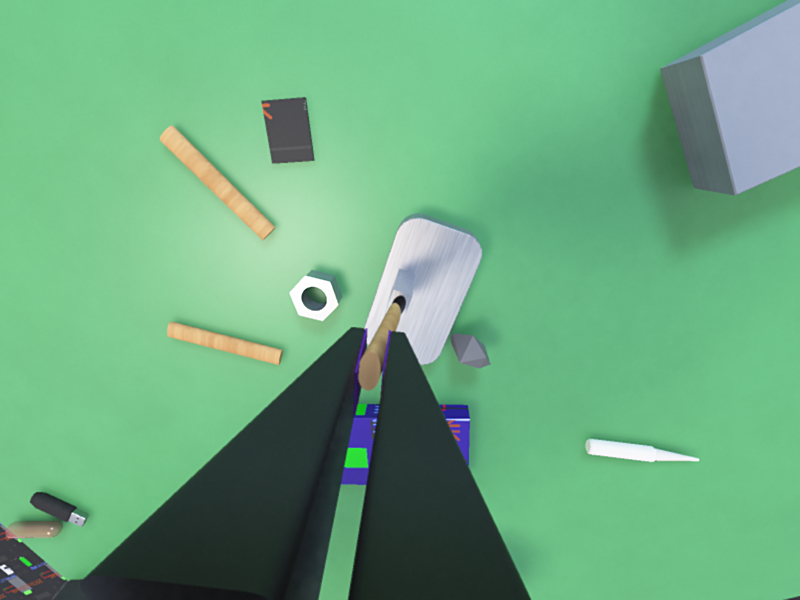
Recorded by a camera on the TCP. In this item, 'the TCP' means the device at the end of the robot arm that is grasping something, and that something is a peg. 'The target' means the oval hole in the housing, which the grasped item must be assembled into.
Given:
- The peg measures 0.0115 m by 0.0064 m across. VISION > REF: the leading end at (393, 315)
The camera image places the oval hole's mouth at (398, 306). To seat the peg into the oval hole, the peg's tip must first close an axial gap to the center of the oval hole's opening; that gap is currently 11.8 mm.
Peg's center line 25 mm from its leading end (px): (388, 328)
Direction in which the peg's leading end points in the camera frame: [0.08, -0.17, 0.98]
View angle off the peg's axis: 13°
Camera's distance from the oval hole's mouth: 19.9 cm

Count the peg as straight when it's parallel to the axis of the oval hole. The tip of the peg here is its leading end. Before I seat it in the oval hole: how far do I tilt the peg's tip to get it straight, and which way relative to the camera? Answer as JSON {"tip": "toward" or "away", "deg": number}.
{"tip": "toward", "deg": 11}

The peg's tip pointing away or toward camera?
away

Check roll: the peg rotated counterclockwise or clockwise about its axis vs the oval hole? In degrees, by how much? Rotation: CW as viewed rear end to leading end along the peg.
14° counterclockwise

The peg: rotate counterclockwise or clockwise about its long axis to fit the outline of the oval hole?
Clockwise

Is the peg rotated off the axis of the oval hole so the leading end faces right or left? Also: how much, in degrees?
3° right

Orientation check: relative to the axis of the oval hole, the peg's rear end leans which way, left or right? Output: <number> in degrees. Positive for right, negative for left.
-3

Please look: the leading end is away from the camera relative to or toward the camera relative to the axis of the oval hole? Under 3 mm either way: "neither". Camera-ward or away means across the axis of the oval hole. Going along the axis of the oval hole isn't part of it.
neither
